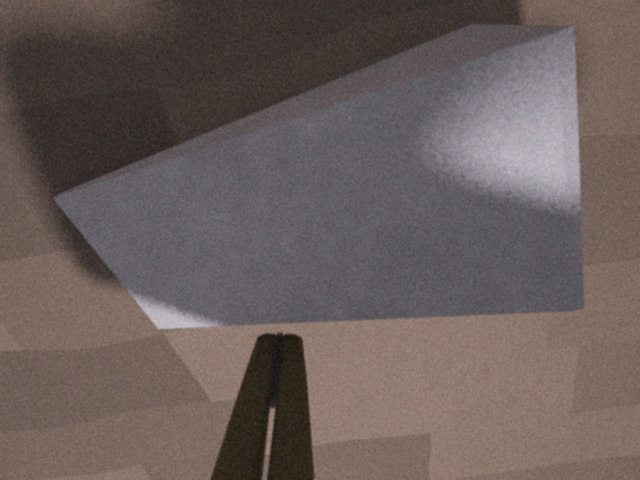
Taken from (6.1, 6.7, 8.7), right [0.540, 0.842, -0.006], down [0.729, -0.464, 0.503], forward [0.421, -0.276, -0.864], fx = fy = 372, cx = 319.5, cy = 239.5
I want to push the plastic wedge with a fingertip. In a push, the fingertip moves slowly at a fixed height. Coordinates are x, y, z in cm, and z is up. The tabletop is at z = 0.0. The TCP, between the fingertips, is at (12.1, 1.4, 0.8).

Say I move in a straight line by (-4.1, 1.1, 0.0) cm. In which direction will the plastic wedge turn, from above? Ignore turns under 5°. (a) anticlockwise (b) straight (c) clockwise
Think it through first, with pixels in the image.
The push goes from (280, 339) to (216, 213).
In the image, it goes mostly up.
The center of mass is at (338, 207). Projected to the push's height, it's at (337, 199).
The push's line passes left of the center of mass.
Pushing up, left of the center of mass, turns it clockwise.
Answer: c
